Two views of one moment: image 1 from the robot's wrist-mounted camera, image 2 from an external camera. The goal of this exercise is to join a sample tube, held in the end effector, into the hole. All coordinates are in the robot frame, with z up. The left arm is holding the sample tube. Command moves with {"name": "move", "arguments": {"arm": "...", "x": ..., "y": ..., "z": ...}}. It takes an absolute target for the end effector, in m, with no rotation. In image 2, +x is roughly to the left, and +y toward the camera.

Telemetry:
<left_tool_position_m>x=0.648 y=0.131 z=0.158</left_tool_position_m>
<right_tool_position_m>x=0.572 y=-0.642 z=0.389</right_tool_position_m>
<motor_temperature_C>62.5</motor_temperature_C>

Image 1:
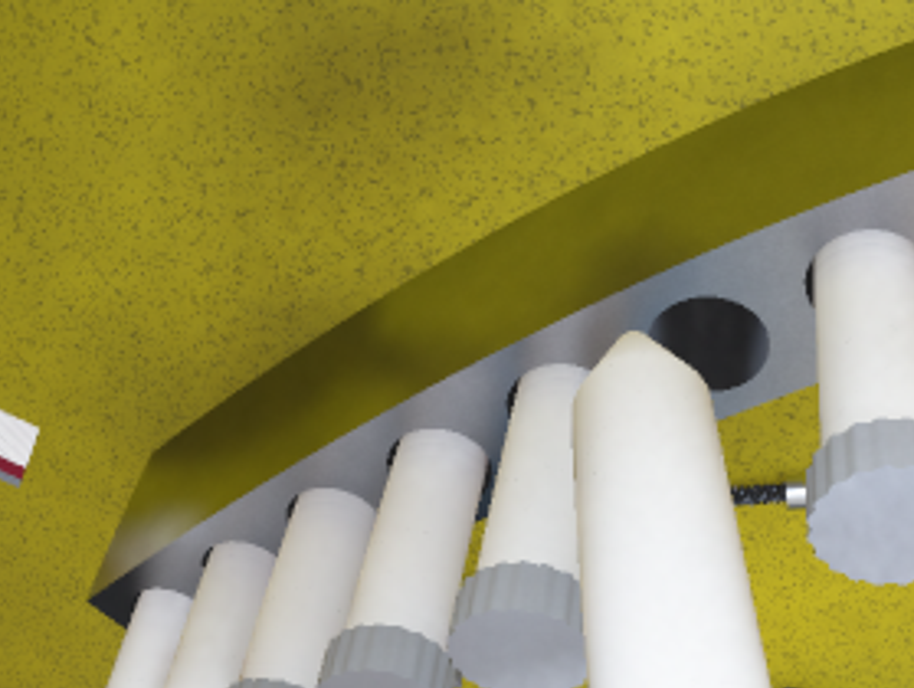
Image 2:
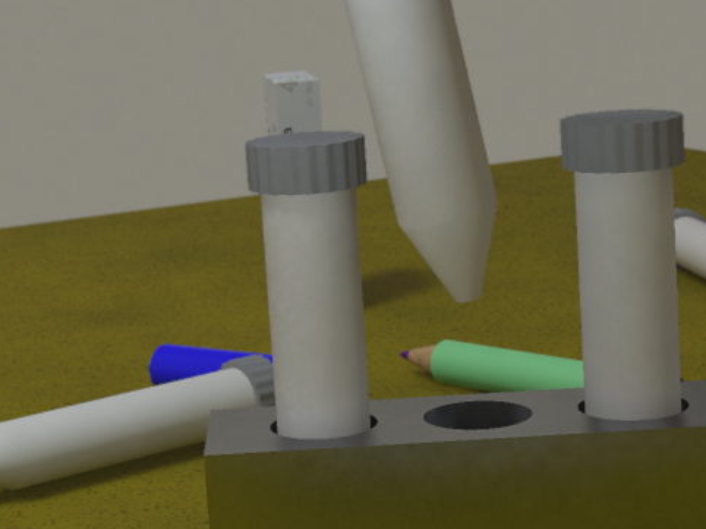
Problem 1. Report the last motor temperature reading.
62.5 C
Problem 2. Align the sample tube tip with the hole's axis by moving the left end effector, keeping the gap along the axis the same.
{"name": "move", "arguments": {"arm": "left", "x": 0.646, "y": 0.107, "z": 0.158}}
